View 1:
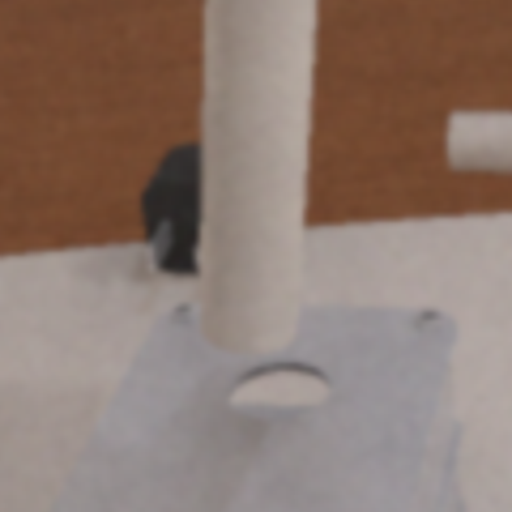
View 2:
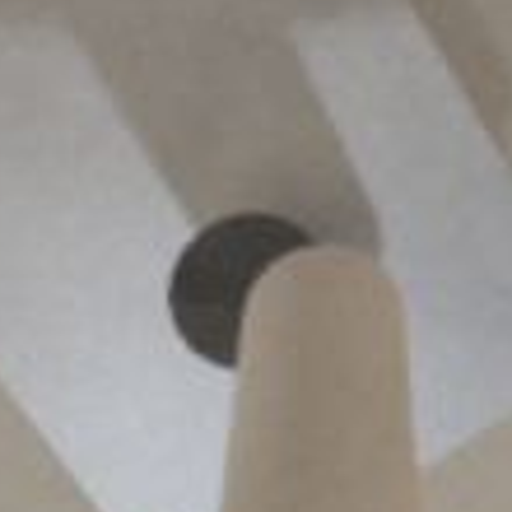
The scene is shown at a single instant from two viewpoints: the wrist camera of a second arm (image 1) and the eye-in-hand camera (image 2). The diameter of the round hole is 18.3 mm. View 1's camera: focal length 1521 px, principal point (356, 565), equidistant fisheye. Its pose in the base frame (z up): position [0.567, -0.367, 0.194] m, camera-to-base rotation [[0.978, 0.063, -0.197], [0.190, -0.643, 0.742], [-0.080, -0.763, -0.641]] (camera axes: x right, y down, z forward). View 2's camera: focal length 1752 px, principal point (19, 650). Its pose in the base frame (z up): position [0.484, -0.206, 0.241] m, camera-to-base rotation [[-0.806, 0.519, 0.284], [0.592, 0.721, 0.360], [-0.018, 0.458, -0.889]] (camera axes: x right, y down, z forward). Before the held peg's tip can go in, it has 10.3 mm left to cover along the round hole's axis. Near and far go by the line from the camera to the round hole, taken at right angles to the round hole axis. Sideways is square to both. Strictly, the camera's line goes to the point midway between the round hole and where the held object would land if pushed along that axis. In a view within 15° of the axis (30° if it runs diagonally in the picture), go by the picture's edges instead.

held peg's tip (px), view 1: (248, 327)
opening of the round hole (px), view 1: (279, 390)
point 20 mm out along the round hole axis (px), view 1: (266, 293)
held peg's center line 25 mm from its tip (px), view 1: (252, 205)
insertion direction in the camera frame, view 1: [0.08, 0.76, 0.64]
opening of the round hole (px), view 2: (249, 293)
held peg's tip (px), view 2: (323, 322)
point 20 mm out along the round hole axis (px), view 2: (268, 346)
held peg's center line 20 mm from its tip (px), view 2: (321, 395)
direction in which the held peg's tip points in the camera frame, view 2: [0.15, -0.52, 0.84]
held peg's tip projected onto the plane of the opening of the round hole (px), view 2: (311, 295)
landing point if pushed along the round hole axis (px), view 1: (255, 375)

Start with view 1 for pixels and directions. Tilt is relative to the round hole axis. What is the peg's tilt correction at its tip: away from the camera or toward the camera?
The tip needs 4° toward the camera.

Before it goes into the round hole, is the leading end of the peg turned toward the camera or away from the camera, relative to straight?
away

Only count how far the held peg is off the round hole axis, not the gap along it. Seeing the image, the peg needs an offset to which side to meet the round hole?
The right

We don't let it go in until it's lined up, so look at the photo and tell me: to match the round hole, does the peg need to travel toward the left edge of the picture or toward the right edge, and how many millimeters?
Toward the right edge, 3.9 mm

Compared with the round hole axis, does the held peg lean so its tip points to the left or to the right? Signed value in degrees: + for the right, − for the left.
-8

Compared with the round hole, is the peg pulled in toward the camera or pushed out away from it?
Pushed out

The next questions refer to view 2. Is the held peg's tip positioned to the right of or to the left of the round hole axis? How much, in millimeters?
6.2 mm right
